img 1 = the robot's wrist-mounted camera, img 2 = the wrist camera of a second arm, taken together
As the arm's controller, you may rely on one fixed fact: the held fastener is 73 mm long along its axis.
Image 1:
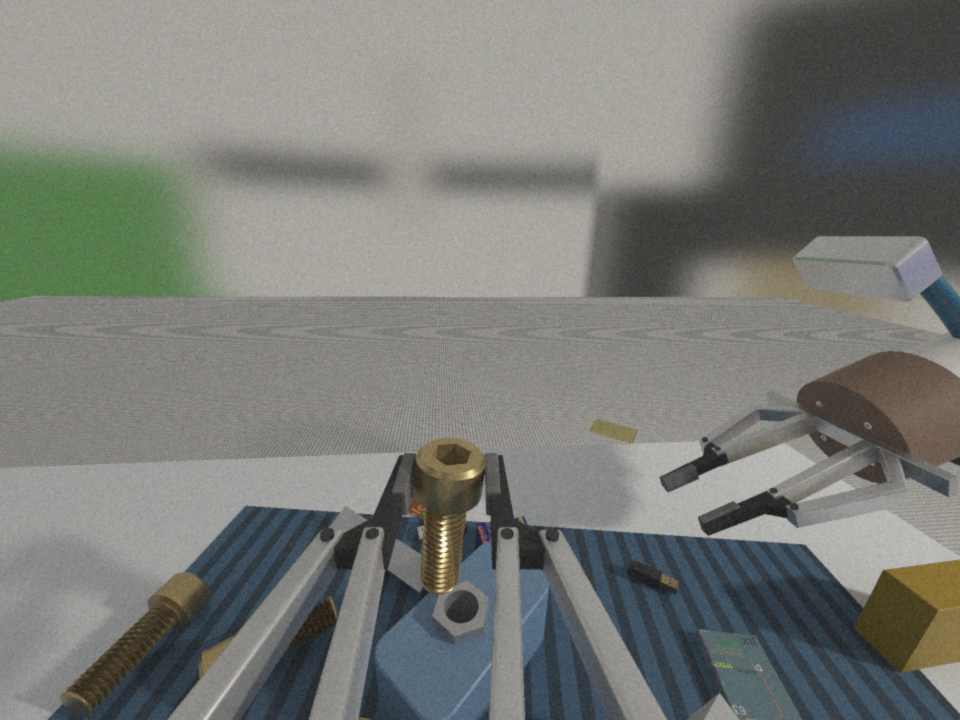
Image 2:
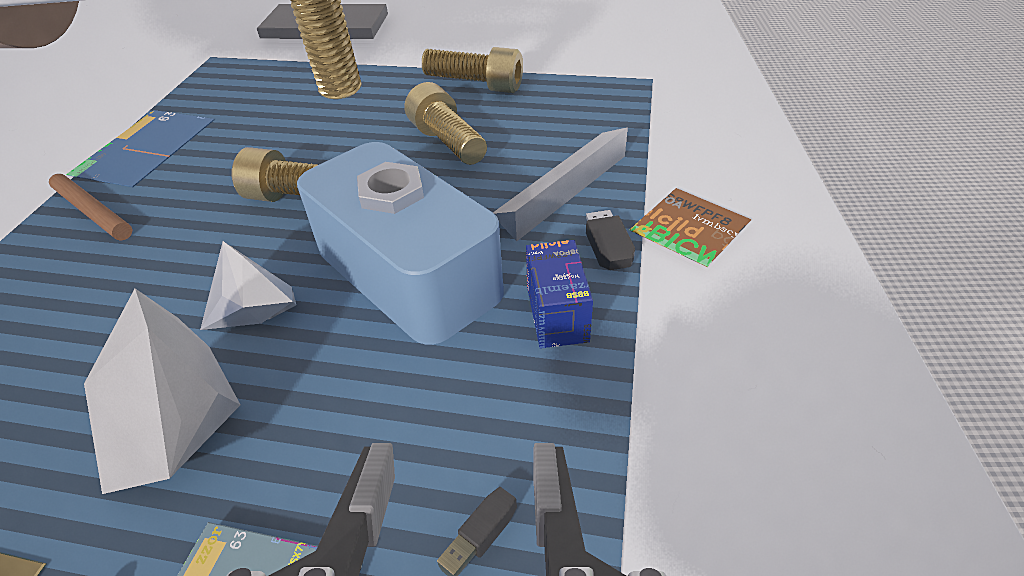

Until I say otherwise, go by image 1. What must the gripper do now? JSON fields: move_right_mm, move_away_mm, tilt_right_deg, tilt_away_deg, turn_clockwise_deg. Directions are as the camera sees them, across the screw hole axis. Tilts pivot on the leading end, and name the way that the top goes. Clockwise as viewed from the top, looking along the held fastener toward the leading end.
{"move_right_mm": 11.8, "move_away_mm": 16.6, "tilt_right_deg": -5, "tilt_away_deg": 0, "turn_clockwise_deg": 0}
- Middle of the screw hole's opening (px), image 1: (461, 606)
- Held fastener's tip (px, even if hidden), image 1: (439, 577)
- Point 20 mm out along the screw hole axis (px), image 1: (461, 580)
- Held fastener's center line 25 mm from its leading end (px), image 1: (443, 539)
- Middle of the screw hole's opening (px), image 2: (388, 180)
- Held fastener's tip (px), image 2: (340, 87)
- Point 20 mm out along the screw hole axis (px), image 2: (381, 144)
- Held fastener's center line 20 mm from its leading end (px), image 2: (328, 46)
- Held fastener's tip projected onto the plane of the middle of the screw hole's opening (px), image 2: (360, 167)
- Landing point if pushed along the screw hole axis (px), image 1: (440, 636)

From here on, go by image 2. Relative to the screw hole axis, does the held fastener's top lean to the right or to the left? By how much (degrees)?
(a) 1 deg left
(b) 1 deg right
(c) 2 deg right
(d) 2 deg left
d
